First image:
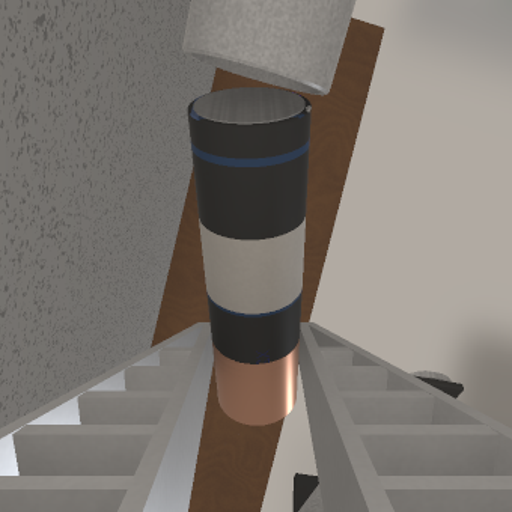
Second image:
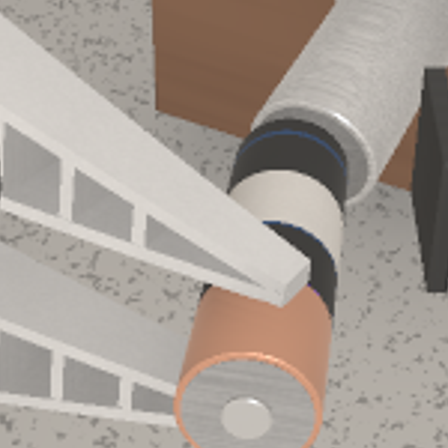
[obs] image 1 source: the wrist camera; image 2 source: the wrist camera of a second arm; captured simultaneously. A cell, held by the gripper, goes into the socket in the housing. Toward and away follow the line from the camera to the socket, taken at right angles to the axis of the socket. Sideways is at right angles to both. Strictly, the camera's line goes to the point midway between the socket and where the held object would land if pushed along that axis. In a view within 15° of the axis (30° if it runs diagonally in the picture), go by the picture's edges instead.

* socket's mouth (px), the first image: (256,74)
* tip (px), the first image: (249,103)
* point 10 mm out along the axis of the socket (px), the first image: (239,144)
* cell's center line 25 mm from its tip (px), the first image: (253,248)
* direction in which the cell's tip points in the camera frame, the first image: [-0.02, -0.76, -0.65]
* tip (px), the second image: (291,168)
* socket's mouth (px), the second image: (311,156)
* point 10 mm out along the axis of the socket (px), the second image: (286,195)
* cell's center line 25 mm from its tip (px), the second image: (277,248)
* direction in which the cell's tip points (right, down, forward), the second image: [0.11, -0.29, 0.95]
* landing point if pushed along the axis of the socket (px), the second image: (301,152)
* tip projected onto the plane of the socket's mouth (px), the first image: (256,73)

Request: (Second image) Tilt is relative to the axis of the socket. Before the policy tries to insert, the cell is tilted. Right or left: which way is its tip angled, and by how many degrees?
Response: Left, 11 degrees

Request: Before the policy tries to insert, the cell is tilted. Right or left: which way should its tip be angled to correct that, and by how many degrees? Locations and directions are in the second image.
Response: Right, 11 degrees

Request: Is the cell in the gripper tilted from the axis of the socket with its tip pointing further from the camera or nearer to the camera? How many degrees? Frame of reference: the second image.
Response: 22° further

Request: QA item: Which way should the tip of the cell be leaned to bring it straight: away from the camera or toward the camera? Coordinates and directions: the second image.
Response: The tip should be leaned 22° toward the camera.
